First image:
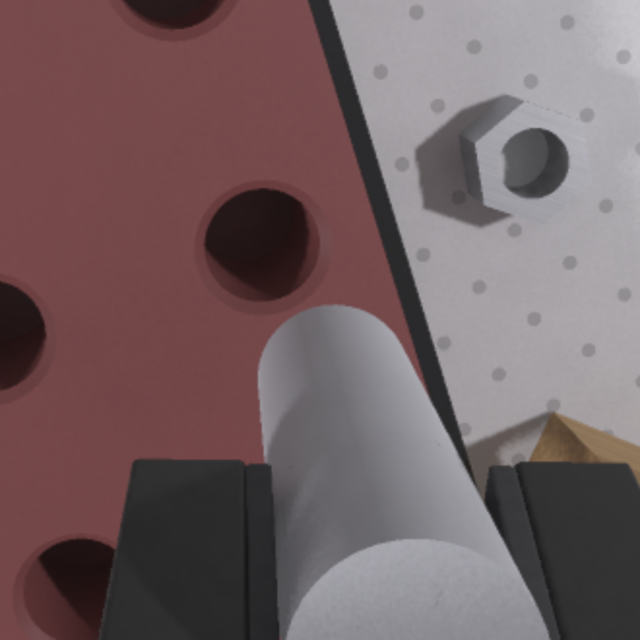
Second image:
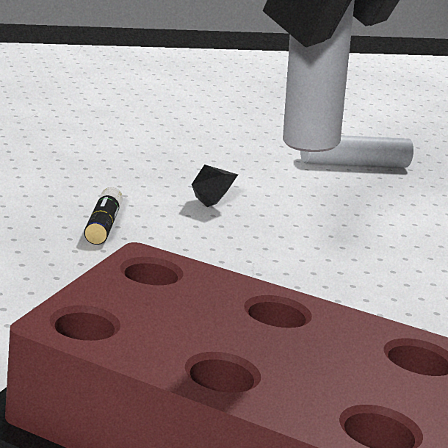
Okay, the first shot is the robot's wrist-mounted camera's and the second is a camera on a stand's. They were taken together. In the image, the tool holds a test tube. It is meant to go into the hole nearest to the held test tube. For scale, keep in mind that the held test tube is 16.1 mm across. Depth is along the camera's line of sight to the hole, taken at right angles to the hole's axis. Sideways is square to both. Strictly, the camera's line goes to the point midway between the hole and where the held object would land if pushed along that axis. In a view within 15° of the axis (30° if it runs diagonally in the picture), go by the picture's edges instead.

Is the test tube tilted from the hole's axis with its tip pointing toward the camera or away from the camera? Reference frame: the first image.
Away

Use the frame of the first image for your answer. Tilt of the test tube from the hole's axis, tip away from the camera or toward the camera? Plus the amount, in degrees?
Away, 5°

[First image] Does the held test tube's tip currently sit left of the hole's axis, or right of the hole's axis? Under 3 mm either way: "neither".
neither

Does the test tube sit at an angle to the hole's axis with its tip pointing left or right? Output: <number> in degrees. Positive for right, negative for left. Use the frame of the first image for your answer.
4
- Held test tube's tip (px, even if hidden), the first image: (332, 376)
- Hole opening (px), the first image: (263, 248)
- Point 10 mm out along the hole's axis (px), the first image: (272, 265)
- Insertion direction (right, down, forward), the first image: [-0.06, -0.14, 0.99]
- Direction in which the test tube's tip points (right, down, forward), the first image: [0.05, -0.08, 1.00]
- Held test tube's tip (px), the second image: (311, 142)
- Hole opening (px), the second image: (277, 310)
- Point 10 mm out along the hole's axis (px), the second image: (283, 282)
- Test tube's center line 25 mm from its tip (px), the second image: (318, 56)
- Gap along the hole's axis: 55 mm
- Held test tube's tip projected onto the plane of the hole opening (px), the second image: (278, 310)
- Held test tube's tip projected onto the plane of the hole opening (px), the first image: (264, 248)
